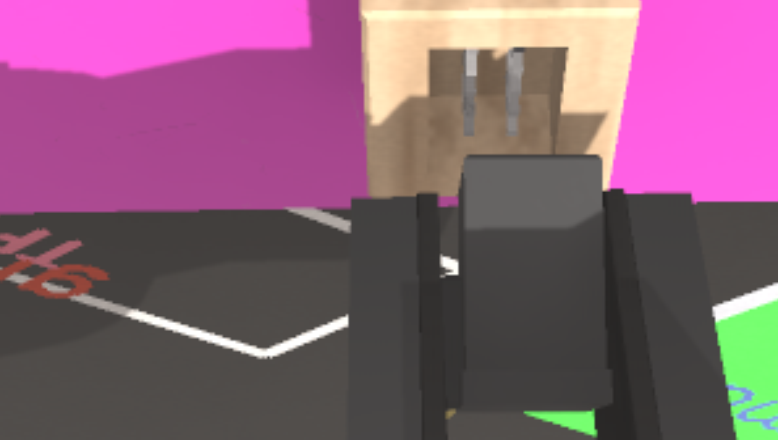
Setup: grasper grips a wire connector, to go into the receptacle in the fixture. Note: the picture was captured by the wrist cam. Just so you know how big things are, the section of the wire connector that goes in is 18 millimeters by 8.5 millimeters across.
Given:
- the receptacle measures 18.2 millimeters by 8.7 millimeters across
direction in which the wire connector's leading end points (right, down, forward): [-0.01, -0.98, 0.22]
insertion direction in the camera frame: [-0.02, -0.86, 0.51]
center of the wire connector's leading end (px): (525, 172)

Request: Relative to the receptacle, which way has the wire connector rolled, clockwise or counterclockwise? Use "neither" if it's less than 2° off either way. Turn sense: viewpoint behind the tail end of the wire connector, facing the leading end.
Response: neither
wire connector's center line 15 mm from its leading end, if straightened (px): (535, 391)

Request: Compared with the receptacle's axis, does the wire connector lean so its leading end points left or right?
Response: right
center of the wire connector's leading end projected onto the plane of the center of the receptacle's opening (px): (523, 120)

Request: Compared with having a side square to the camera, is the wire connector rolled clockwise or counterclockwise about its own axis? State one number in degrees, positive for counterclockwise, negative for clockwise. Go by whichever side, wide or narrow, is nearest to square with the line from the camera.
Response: -3

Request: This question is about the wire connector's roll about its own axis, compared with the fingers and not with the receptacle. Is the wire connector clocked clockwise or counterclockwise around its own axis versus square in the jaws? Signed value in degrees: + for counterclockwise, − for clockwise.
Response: 0

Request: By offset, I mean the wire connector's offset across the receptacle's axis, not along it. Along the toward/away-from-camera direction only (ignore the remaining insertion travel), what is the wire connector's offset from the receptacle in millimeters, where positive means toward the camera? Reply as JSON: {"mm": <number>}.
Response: {"mm": -1.1}

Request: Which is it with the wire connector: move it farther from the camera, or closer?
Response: Move it closer to the camera, 1.1 mm.
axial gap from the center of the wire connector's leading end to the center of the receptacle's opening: 3.8 mm

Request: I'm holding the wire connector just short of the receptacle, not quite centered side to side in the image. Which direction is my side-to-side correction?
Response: Leftward.

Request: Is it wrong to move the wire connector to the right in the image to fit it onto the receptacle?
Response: Yes
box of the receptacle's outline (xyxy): [427, 47, 568, 174]

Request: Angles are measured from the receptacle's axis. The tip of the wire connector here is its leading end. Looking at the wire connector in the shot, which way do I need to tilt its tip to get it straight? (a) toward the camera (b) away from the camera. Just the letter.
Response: b

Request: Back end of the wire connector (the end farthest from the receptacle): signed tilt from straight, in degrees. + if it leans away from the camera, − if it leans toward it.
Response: 18°
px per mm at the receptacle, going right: 15.2
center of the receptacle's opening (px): (494, 113)
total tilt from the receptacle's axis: 18°
